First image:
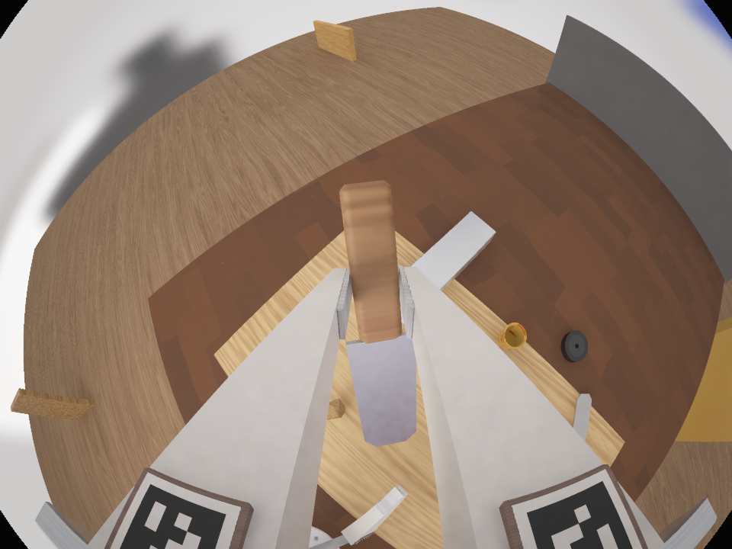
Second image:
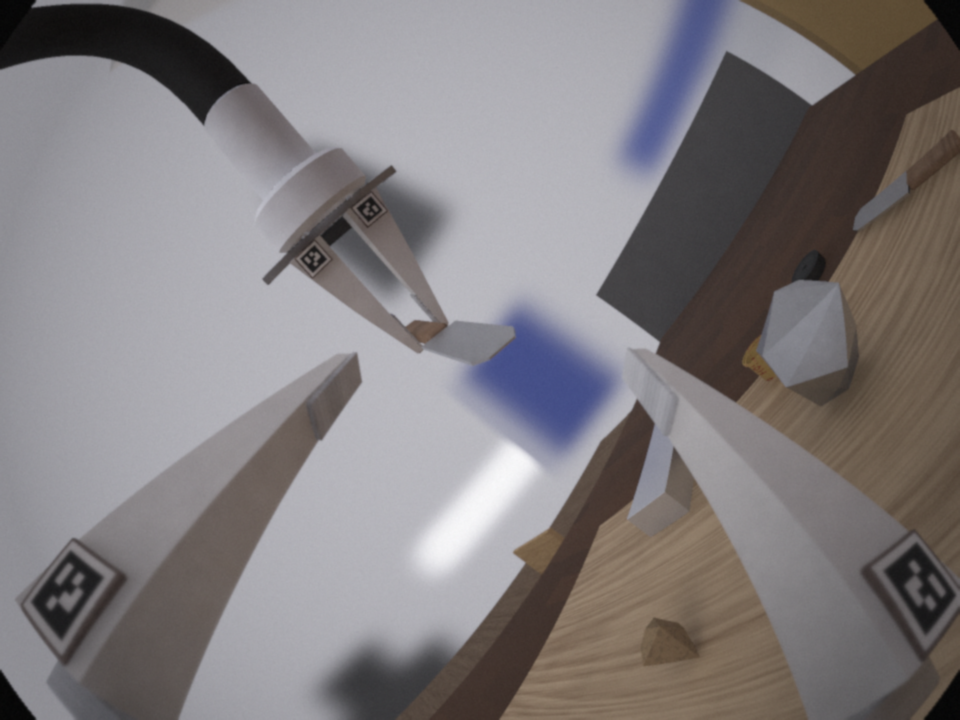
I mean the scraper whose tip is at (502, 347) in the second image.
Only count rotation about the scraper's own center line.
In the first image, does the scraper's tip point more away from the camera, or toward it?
away

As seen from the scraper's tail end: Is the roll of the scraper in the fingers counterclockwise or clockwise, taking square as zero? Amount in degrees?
9 degrees counterclockwise
